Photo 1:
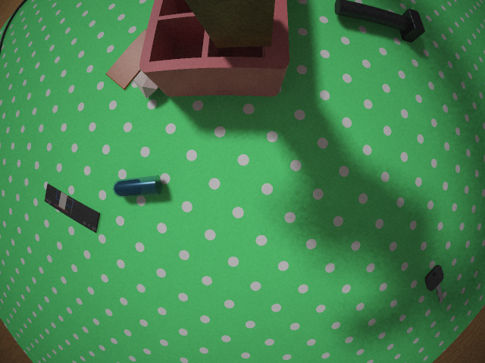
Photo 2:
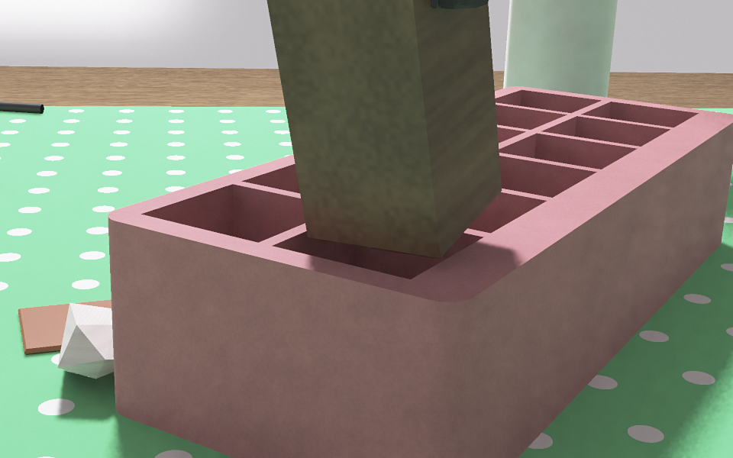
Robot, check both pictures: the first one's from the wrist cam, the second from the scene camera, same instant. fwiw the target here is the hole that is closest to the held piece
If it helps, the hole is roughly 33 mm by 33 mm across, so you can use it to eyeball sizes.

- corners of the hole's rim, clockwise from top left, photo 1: [212, 14], [265, 14], [265, 57], [207, 57]

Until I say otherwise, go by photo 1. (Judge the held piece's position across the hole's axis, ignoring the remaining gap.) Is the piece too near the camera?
No

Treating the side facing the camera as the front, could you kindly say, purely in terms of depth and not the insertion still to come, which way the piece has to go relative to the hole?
Toward the front
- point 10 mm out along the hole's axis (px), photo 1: [236, 24]
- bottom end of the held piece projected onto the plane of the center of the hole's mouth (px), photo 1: [243, 28]
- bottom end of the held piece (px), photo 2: [406, 216]
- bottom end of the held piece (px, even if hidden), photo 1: [243, 23]
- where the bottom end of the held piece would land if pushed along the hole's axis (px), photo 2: [405, 239]
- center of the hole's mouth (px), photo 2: [380, 241]

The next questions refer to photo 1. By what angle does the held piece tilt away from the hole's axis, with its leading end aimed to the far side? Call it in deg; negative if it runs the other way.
+13

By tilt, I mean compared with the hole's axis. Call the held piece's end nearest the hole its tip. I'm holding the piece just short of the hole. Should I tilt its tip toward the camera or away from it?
Toward the camera.
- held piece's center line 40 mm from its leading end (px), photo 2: [384, 34]
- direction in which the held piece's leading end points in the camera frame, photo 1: [0.08, -0.26, 0.96]
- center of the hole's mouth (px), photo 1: [237, 34]
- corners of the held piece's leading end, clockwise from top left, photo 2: [313, 239], [379, 180], [497, 194], [438, 259]
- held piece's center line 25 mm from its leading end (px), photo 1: [239, 4]
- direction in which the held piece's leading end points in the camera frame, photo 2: [0.13, 0.88, 0.46]
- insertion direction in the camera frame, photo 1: [0.02, -0.03, 1.00]

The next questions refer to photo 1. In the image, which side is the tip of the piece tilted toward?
Right
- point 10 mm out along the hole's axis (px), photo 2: [382, 196]

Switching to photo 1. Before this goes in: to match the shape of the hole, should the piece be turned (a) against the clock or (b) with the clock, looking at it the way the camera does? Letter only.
b

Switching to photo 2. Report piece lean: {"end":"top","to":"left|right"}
{"end":"top","to":"left"}
